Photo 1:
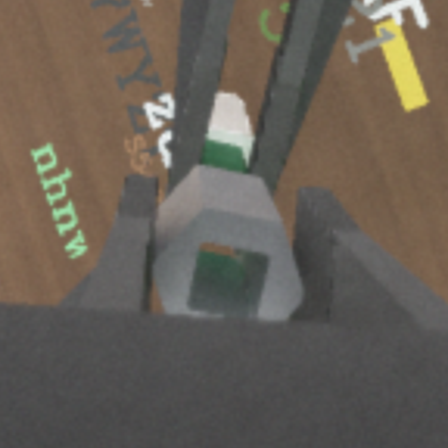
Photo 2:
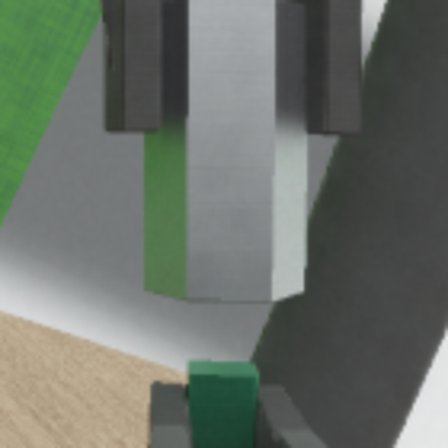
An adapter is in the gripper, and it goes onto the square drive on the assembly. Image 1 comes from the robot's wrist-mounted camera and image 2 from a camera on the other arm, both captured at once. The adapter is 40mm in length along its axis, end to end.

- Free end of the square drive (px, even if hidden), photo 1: (219, 201)
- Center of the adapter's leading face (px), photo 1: (217, 224)
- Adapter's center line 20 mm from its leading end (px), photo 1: (222, 250)
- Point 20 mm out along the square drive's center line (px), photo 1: (219, 223)
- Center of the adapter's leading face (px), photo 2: (224, 291)
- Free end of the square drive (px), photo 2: (222, 368)
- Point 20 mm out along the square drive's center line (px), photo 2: (229, 222)
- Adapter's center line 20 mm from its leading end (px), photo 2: (225, 146)
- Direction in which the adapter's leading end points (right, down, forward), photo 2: [0.00, 0.96, 0.27]
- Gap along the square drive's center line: 10 mm
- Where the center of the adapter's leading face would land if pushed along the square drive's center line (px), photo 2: (220, 364)
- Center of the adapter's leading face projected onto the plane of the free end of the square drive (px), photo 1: (217, 213)
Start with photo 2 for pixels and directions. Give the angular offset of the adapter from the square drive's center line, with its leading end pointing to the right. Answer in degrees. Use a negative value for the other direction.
2
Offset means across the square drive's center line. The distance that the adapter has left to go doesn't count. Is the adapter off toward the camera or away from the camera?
away from the camera
